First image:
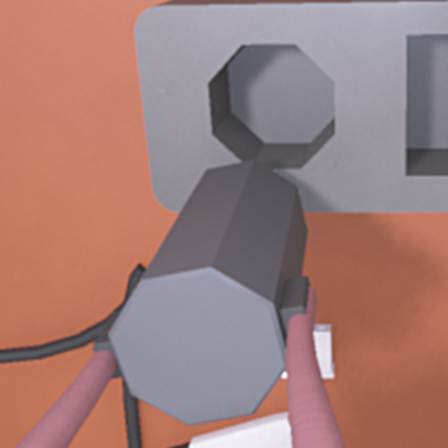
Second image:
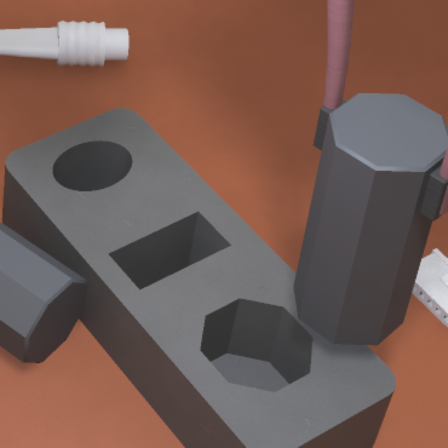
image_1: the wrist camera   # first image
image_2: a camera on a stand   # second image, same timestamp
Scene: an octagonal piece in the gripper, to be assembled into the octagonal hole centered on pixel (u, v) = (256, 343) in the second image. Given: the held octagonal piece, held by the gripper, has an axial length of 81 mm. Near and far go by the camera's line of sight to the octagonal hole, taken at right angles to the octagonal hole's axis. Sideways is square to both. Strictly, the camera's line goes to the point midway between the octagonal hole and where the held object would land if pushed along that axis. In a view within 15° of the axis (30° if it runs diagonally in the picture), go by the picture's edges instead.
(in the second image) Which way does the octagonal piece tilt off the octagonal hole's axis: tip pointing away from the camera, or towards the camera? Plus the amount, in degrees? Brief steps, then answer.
If it were straight, the octagonal piece would be seen about 41° from end-on
It's seen about 43° from end-on
Its rear end leans 43 - 41 = 2° away from the camera, so its tip points towards the camera
Final answer: Towards, 2°

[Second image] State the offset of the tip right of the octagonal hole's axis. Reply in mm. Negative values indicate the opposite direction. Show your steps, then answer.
Tip at (347, 306), octagonal hole at (256, 343)
Gap along the axis ≈ 9.6 mm
Pushed straight in, it lands at (341, 324)
Its miss has a component of 76.1 px right
Scale that way ≈ 3.07 px/mm
Offset = 76.1 / 3.07 = 24.8 mm
Final answer: 24.8

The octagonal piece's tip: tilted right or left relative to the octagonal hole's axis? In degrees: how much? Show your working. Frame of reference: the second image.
Tip at (347, 306)
50 mm back along its center line: (373, 201)
If it were straight, that would be at (379, 205)
The difference has a component of 6.7 px left
At about 3.33 px/mm, that's 6.7 / 3.33 = 2.0 mm
Its rear end leans asin(2.0 / 50) = 2° that way, so its tip points right
Final answer: Right, 2°

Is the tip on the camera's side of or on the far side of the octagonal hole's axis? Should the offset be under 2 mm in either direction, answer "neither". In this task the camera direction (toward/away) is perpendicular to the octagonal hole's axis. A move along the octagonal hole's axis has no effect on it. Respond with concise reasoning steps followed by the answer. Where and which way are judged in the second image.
The second image: tip at (347, 306), octagonal hole at (256, 343)
The first image: tip at (245, 219), octagonal hole at (272, 108)
Let g be the gap along the axis, d the offset away from the second image's camera, and s the offset to the right in the second image
s ≈ 24.8 mm
In the second image it looks 20.4 mm out along the axis: 0.63 g + 0.78 d - 0.03 s = 20.4
In the first image it looks 10.5 mm across the axis (right is positive): 0.95 d - 0.32 s = 10.5
Solving: g = 9.5 mm, d = 19.4 mm
Final answer: Far side
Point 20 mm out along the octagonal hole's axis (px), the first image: (262, 124)
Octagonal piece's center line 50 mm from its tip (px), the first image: (220, 289)
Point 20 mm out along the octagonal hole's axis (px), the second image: (266, 306)
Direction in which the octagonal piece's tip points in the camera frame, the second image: [0.01, 0.76, 0.65]
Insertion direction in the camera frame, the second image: [-0.02, 0.74, 0.68]
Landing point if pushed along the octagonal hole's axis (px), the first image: (250, 208)

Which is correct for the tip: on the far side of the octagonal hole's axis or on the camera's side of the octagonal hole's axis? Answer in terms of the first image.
Far side

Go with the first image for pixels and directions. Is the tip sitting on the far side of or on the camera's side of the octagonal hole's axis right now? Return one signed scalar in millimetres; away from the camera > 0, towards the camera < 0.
30.4
